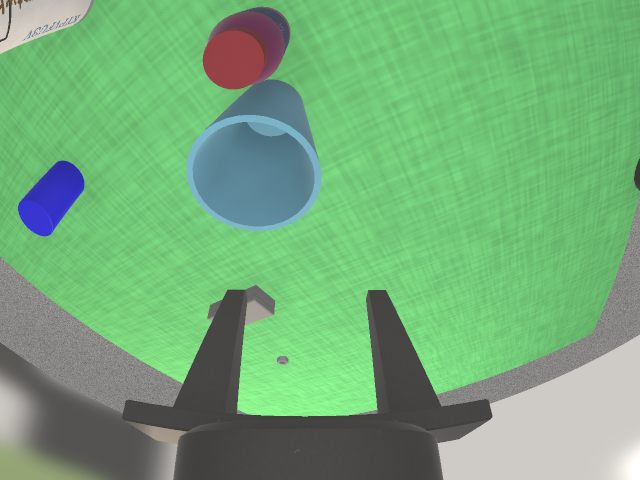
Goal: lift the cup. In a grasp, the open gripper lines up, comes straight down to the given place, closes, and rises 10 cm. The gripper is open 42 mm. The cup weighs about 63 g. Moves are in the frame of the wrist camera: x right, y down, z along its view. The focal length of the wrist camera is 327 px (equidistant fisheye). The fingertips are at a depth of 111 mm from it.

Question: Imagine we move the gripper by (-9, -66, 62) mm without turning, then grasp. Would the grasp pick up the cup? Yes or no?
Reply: Yes

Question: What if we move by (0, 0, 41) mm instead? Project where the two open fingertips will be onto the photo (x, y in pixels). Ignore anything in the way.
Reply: (265, 279) and (354, 280)

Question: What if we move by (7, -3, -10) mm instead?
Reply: (261, 289) and (393, 288)
